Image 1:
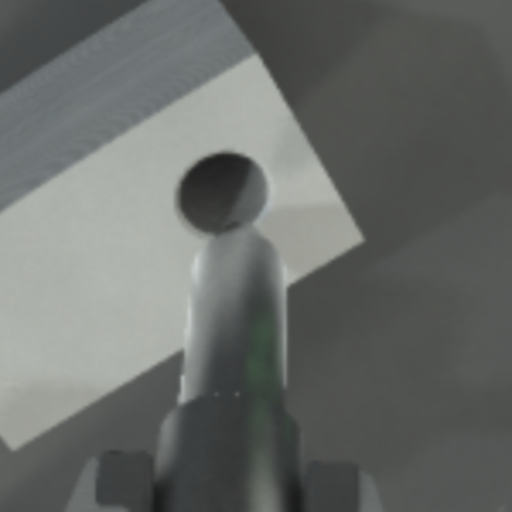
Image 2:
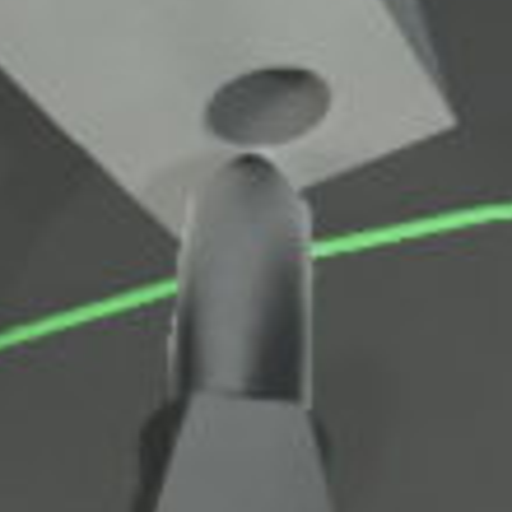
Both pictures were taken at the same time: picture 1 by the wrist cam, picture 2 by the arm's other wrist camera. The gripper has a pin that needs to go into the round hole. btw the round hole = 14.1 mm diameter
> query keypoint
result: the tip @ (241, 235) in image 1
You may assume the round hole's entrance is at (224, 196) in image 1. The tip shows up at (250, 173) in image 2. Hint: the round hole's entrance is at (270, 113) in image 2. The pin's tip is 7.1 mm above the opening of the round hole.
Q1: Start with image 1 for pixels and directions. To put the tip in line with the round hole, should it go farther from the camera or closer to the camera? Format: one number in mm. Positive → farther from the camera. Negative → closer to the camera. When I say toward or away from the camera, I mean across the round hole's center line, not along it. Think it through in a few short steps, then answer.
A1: Image 1: tip at (241, 235), round hole at (224, 196)
Image 2: tip at (250, 173), round hole at (270, 113)
Let g be the gap along the axis, d the offset away from image 1's camera, and s the offset to the right in image 1
s ≈ 0.0 mm
In image 1 it looks 6.4 mm out along the axis: 0.45 g + 0.89 d = 6.4
In image 2 it looks 5.9 mm out along the axis: 0.78 g + 0.1 d + 0.62 s = 5.9
Solving: g = 7.1 mm, d = 3.6 mm
Answer: -3.6

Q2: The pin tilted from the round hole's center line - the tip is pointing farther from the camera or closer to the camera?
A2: closer

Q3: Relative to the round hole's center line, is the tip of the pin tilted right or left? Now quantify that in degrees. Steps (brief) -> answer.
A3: Tip at (241, 235)
30 mm back along its center line: (233, 383)
If it were straight, that would be at (288, 342)
The difference has a component of 68.1 px left
At about 7.87 px/mm, that's 68.1 / 7.87 = 8.7 mm
Its tail end leans asin(8.7 / 30) = 17° that way, so its tip points right
Answer: right, 17°
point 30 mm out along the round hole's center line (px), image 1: (266, 292)
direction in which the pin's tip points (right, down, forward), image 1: [-0.02, -0.70, 0.72]
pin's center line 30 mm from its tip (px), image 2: (239, 375)
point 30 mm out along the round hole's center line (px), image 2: (322, 342)
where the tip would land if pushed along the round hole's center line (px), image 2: (240, 123)
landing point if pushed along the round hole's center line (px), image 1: (232, 215)
